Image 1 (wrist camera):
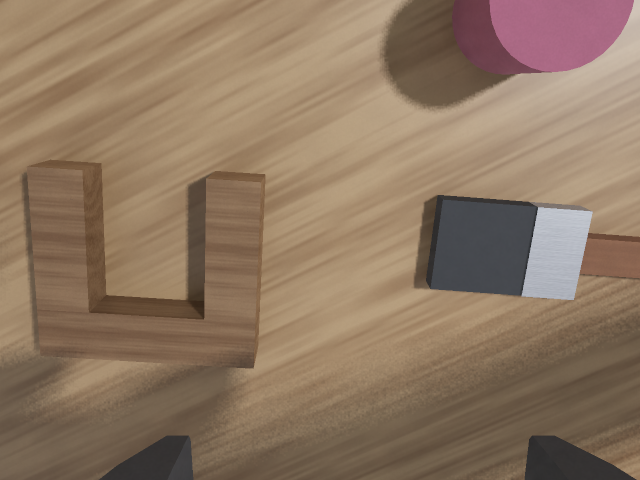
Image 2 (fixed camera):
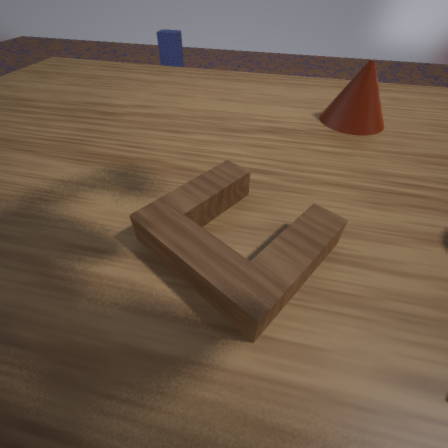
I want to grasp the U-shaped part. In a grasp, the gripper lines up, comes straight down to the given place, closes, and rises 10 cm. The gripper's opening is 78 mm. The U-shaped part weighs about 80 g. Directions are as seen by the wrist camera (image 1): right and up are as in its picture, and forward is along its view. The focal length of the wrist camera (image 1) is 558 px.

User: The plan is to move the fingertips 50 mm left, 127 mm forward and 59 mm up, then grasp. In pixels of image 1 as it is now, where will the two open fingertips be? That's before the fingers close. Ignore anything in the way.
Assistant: [147, 224] and [317, 225]

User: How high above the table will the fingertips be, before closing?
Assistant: 19 mm

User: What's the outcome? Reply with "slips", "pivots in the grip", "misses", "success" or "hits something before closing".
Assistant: success

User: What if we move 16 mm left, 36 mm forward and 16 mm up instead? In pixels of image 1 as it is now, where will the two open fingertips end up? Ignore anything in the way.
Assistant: [165, 360] and [427, 360]

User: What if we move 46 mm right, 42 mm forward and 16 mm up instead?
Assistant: [372, 354] and [624, 354]
